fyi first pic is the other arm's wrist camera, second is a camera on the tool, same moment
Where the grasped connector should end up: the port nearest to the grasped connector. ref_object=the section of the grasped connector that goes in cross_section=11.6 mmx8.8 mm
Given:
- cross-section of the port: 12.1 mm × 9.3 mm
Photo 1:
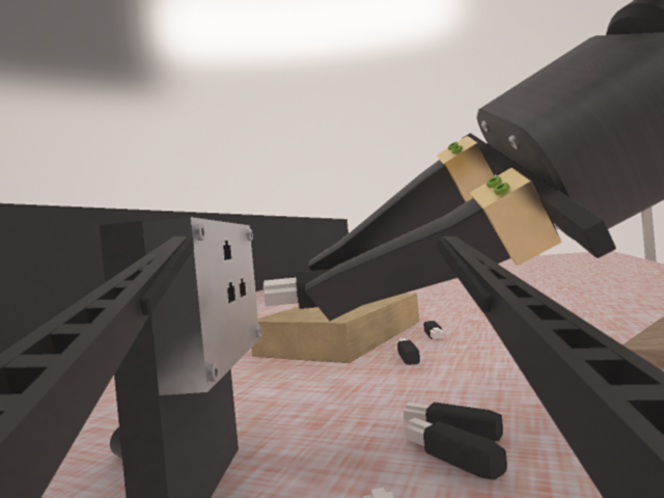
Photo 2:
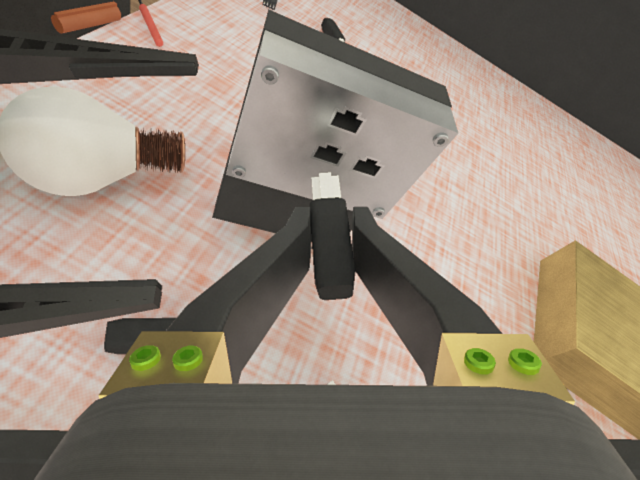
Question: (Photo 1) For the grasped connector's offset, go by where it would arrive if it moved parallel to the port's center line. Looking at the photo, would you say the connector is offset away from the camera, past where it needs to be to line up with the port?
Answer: No
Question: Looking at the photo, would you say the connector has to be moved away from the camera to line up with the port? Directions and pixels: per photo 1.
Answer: Yes
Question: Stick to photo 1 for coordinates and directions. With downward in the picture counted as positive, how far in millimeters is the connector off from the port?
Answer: +1.1 mm
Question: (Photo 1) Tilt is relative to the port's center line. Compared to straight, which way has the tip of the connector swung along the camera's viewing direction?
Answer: Toward the camera
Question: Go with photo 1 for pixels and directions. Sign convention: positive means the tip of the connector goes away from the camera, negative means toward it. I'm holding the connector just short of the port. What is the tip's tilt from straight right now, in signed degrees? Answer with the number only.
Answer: -5
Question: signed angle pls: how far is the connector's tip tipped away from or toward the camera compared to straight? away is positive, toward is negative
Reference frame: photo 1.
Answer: -5°
